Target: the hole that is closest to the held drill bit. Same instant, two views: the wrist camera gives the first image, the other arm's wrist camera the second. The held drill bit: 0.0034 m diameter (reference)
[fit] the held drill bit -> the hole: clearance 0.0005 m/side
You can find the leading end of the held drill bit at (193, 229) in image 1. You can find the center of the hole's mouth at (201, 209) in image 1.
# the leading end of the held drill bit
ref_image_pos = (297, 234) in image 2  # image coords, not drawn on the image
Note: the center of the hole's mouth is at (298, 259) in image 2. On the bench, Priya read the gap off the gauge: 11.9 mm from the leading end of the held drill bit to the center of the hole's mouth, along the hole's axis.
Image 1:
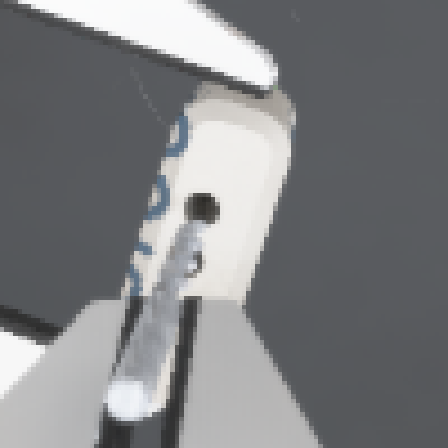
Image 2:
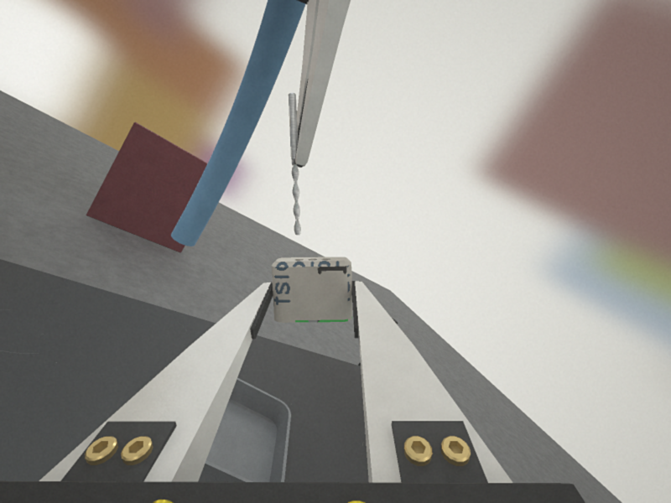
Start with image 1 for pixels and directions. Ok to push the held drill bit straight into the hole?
Yes. It's lined up and straight, so guide it straight in.
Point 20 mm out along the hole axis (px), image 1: (187, 246)
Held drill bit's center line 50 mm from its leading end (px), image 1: (145, 356)
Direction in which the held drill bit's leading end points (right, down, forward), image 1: [0.06, -0.18, 0.98]
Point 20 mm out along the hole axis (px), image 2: (297, 217)
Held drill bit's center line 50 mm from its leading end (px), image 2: (293, 122)
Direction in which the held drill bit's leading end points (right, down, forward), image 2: [0.02, 0.99, 0.16]
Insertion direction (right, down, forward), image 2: [0.02, 0.99, 0.16]
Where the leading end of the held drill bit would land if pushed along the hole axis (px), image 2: (298, 259)
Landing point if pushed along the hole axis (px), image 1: (201, 208)
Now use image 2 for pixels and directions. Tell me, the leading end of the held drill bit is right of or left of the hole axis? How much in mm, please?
Left, 0.1 mm
